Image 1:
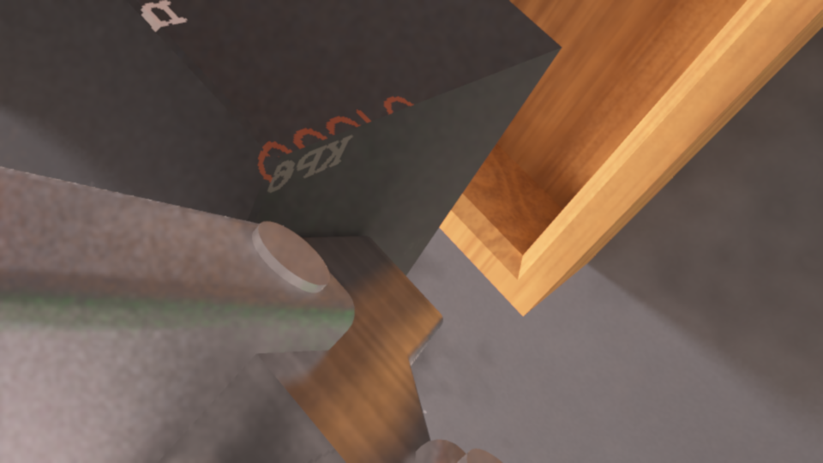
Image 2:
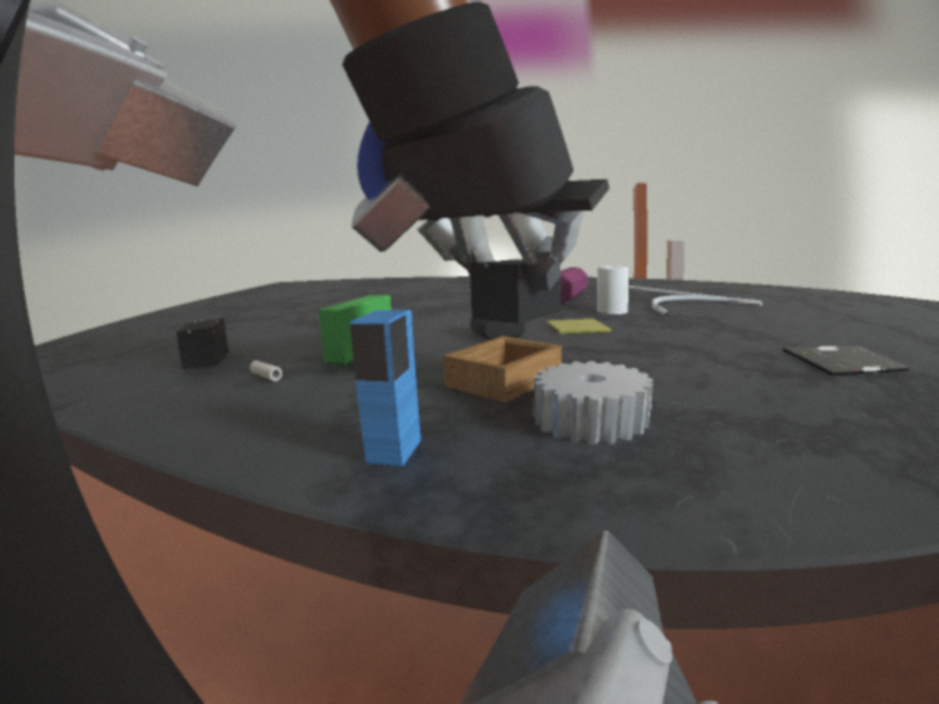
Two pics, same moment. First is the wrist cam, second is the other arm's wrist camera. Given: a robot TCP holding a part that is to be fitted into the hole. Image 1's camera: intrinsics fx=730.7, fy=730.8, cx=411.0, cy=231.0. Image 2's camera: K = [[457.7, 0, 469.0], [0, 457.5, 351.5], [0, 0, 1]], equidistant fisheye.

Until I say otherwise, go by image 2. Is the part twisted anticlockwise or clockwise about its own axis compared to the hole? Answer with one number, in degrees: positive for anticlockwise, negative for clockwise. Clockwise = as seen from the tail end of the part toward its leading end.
1
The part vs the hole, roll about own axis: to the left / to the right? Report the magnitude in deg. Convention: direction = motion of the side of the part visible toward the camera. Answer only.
1° right
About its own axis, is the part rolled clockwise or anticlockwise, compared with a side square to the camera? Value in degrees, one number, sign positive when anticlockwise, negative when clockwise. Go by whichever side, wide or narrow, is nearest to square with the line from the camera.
-35
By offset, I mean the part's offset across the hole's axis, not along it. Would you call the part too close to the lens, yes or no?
No
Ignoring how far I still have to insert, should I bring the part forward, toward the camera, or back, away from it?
I should bring it forward.
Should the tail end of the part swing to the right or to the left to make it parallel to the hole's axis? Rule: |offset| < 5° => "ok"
ok
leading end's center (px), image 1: [346, 110]
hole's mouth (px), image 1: [512, 52]
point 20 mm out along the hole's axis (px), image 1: [406, 88]
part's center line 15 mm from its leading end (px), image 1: [238, 148]
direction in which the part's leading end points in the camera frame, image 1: [0.63, -0.36, 0.69]
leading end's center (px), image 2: [517, 315]
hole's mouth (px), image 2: [503, 350]
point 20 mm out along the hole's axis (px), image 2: [503, 317]
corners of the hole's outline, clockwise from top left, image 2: [457, 354], [504, 339], [548, 346], [503, 363]
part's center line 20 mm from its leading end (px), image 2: [516, 281]
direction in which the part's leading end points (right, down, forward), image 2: [0.04, 0.97, 0.25]
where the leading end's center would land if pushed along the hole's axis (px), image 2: [518, 348]
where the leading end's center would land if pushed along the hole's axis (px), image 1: [457, 71]
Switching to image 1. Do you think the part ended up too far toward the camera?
No
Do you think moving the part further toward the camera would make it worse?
No
